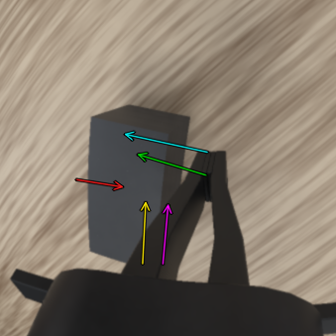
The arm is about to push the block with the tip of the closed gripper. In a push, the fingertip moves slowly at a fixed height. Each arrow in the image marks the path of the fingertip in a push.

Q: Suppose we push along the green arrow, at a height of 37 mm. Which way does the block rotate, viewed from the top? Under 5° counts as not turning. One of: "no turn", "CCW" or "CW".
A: CCW
